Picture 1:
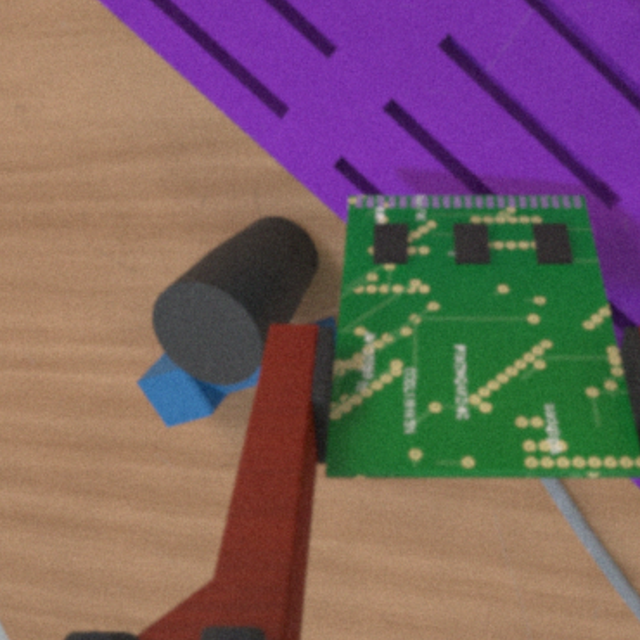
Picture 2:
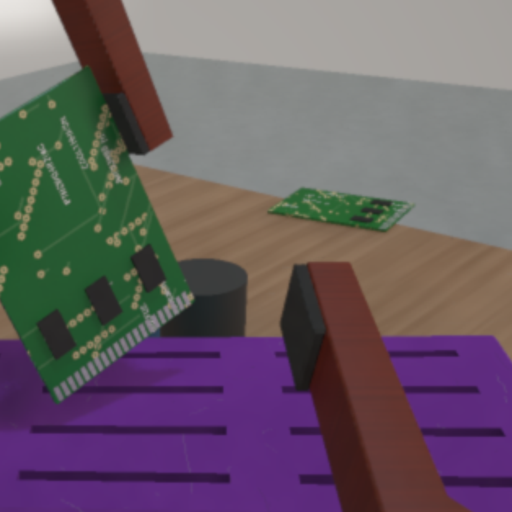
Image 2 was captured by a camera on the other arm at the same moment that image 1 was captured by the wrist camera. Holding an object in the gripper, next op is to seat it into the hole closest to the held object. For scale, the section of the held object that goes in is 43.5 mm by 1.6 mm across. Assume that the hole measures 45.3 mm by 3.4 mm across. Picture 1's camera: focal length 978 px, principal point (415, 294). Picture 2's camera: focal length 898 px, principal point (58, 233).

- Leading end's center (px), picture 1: (466, 198)
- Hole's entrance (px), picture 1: (471, 181)
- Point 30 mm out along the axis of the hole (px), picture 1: (426, 251)
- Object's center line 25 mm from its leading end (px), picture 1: (472, 286)
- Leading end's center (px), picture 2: (126, 350)
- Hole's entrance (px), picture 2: (130, 389)
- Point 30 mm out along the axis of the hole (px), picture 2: (124, 279)
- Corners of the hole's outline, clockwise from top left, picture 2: (42, 386), (223, 386), (223, 393), (40, 393)
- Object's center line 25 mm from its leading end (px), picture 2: (84, 263)
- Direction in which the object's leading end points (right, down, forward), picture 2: [0.42, 0.84, 0.33]
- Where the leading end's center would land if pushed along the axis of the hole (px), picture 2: (129, 397)
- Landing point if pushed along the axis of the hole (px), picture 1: (483, 170)
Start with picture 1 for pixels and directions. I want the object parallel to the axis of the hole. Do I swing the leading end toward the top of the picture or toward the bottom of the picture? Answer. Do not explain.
Down
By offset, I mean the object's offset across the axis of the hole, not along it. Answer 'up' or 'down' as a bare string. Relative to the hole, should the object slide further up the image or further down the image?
down
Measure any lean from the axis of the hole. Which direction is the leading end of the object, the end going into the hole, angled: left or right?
left
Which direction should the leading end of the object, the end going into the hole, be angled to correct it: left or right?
right
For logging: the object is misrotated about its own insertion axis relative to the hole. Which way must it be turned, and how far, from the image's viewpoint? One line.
clockwise 37.6 degrees
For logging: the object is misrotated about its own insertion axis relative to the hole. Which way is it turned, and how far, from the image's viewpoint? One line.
counterclockwise 37.6 degrees
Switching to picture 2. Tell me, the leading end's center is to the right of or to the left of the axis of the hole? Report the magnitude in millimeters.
0.4 mm left
